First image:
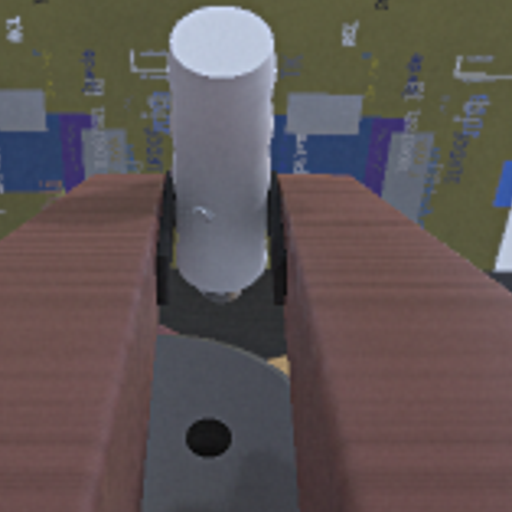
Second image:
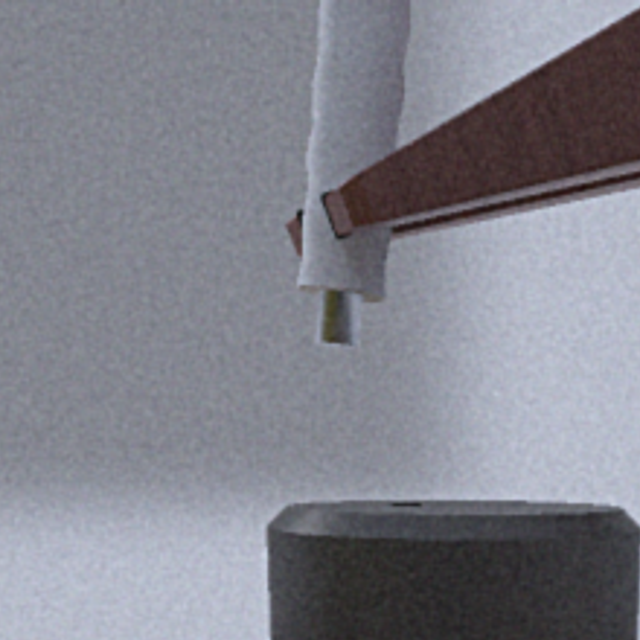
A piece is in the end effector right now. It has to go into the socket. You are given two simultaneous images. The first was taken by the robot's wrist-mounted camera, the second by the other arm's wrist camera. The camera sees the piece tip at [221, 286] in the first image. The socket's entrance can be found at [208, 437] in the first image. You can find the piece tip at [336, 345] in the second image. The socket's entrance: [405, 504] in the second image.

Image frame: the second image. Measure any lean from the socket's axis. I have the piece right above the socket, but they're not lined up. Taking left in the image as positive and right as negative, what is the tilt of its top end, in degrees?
-6°
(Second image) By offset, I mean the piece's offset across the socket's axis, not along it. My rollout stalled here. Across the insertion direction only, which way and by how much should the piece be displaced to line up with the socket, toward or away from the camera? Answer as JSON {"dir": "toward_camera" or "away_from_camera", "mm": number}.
{"dir": "away_from_camera", "mm": 1}
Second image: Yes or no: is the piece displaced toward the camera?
Yes
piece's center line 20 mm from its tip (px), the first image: [221, 156]
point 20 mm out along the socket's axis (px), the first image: [213, 318]
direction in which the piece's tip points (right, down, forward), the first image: [-0.01, 0.62, 0.78]
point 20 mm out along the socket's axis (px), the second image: [404, 314]
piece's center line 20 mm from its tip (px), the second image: [354, 141]
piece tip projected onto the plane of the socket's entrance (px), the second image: [339, 504]
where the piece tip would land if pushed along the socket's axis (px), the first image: [216, 384]
